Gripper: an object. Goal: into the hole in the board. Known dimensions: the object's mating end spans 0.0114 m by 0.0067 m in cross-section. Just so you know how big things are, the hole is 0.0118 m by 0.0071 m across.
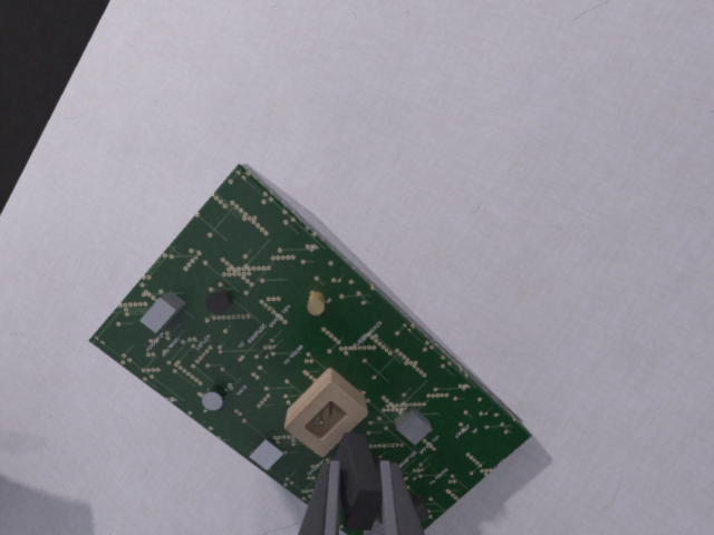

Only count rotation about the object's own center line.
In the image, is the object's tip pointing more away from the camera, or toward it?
Away
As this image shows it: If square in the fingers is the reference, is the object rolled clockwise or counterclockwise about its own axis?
Clockwise
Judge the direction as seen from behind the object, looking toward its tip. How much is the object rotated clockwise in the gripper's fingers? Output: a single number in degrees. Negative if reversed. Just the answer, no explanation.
+19
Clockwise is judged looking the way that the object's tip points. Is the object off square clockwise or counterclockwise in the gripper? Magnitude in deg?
Clockwise, 19°
